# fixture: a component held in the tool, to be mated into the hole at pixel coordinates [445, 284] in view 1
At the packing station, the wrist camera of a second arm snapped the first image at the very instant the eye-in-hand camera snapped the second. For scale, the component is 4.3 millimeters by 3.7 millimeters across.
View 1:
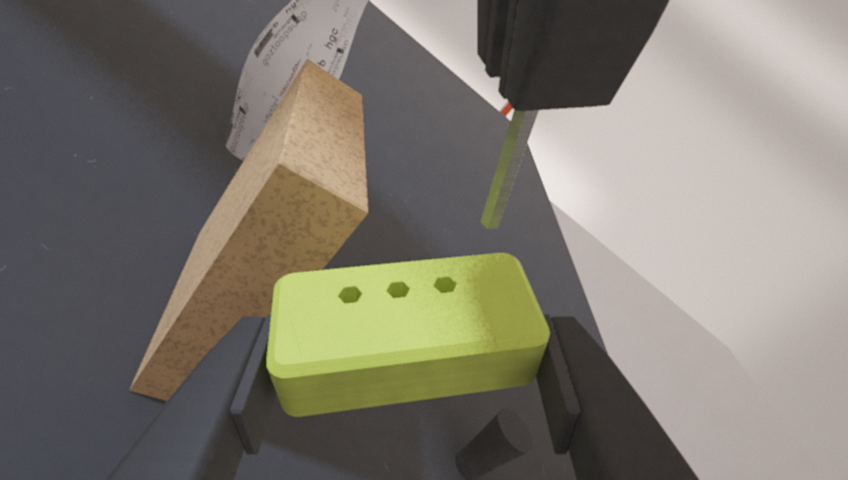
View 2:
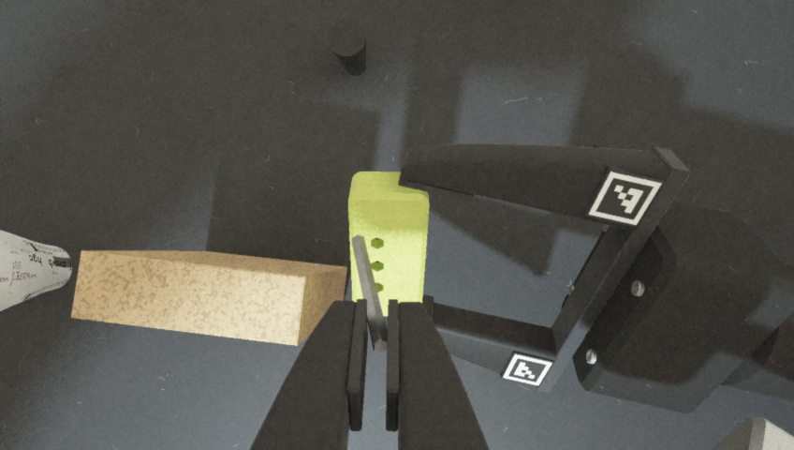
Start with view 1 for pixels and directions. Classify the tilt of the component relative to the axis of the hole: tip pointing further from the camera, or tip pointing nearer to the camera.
further
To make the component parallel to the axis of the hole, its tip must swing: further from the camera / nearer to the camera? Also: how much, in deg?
nearer, 10 degrees
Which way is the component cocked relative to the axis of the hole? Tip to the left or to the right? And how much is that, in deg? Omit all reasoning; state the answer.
left, 5 degrees
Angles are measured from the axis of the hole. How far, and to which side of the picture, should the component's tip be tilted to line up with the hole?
5° to the right
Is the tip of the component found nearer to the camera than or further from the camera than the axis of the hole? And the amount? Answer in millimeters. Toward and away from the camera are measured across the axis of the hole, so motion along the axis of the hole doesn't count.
further, 8.2 mm
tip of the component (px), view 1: (490, 222)
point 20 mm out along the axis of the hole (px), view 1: (450, 211)
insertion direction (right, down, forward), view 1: [-0.02, 0.74, 0.67]
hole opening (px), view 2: (377, 243)
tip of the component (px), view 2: (357, 239)
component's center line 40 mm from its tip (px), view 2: (379, 338)
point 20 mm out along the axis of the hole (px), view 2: (374, 283)
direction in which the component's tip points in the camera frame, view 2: [-0.20, -0.52, 0.83]
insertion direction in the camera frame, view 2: [0.00, -0.56, 0.83]
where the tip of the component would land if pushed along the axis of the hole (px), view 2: (360, 218)
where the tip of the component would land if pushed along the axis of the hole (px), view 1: (484, 261)
